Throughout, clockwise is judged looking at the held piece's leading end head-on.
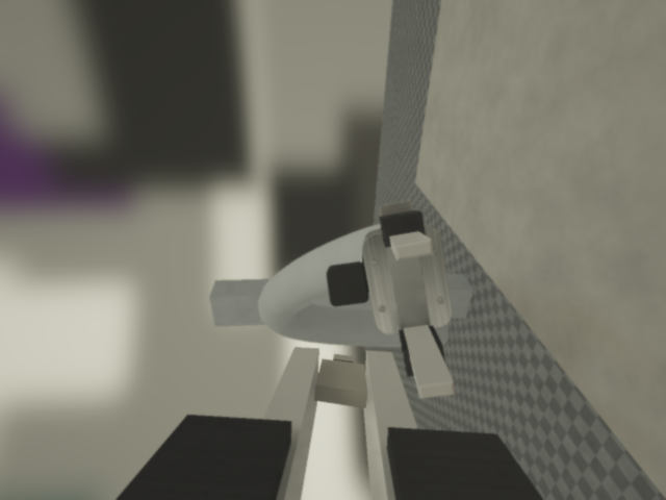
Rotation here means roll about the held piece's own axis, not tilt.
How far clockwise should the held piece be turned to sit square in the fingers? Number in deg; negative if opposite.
+4.9
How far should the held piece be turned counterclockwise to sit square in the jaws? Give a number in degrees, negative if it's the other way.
-4.9
